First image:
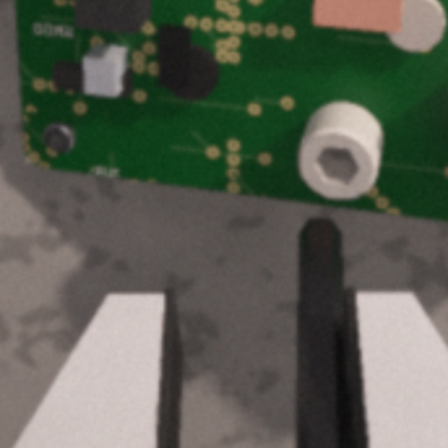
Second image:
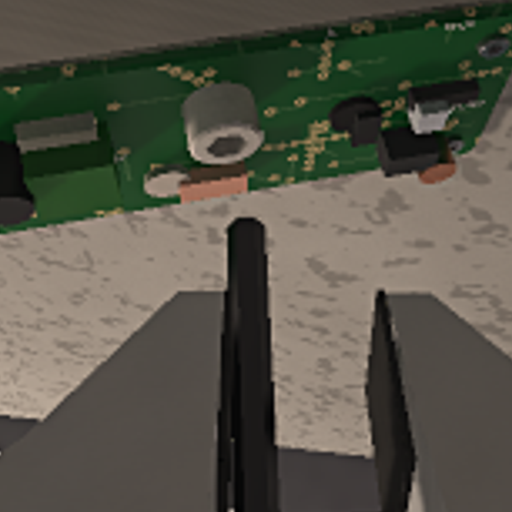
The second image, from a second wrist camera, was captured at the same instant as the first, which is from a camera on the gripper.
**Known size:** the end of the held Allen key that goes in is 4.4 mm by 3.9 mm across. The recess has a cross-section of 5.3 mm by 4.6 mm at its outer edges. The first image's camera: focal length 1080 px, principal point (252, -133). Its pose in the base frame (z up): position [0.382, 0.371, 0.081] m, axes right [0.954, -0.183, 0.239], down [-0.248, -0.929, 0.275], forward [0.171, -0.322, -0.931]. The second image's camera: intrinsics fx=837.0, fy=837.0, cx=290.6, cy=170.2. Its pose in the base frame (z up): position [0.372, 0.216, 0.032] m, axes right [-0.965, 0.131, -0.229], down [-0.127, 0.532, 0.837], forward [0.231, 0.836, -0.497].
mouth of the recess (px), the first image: (336, 166)
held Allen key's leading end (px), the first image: (320, 231)
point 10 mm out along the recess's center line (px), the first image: (322, 217)
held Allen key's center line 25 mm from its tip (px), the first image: (322, 431)
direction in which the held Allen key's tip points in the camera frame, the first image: [0.05, -0.33, 0.94]
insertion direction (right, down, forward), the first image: [0.22, -0.27, 0.94]
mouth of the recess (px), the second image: (227, 146)
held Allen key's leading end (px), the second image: (245, 224)
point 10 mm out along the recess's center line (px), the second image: (243, 218)
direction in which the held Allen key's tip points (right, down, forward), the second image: [-0.06, -0.84, 0.54]
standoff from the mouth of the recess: 11.2 mm
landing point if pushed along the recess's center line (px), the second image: (227, 142)
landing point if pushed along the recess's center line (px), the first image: (336, 172)
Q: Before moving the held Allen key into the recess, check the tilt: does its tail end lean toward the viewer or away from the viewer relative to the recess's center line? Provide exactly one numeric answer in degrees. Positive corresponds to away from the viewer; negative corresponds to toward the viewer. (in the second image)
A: -4
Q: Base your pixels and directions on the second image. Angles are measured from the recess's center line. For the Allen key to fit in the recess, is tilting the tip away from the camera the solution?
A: No
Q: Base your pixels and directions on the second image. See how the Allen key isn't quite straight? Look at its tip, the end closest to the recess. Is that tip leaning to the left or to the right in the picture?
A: Right
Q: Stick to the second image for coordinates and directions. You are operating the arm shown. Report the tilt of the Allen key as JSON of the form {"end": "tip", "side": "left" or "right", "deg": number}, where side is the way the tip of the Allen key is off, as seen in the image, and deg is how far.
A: {"end": "tip", "side": "right", "deg": 9}
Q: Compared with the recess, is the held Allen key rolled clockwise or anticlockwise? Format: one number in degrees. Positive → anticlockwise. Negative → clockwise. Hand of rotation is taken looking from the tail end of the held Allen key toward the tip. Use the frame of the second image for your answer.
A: +2
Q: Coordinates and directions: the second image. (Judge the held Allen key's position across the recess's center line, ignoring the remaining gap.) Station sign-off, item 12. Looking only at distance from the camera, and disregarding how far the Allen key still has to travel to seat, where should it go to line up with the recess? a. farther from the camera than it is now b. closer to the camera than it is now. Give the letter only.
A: a
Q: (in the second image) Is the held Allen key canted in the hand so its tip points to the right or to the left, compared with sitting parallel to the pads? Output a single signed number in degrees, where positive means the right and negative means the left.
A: -3
